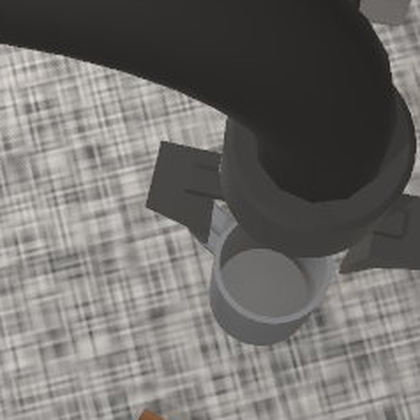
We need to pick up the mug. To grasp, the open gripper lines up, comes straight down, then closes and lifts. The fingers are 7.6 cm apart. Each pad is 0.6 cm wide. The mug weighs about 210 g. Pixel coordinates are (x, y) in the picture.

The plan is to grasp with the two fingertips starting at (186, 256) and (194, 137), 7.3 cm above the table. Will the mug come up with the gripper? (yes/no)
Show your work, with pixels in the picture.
Way in: clear.
The fingers overlap it by 1.8 cm from their tips.
They meet a corner or a slope.
That's too steep for friction to hold.
Answer: no
